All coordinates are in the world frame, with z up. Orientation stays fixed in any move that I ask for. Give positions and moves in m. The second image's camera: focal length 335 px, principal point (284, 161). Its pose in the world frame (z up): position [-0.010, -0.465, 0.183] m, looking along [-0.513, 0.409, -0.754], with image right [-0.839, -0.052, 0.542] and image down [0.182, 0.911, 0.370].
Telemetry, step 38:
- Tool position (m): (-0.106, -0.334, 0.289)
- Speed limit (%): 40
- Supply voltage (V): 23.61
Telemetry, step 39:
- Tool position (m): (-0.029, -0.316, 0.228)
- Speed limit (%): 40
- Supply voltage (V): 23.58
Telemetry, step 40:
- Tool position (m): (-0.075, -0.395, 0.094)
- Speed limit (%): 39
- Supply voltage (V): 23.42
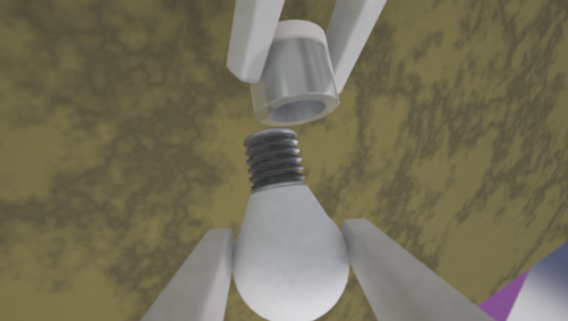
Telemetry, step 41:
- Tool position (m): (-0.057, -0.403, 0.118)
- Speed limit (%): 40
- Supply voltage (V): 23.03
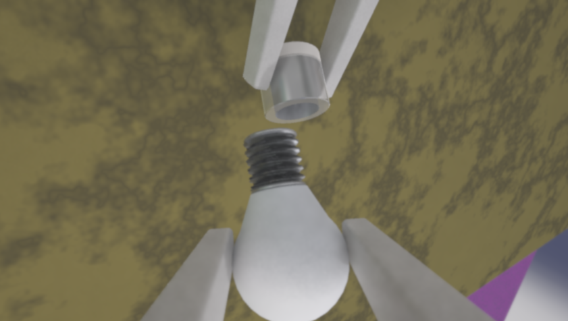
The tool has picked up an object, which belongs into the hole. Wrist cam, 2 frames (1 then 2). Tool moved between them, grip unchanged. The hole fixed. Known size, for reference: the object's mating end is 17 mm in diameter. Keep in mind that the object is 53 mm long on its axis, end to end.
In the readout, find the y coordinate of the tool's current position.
-0.403
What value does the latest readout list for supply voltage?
23.03 V
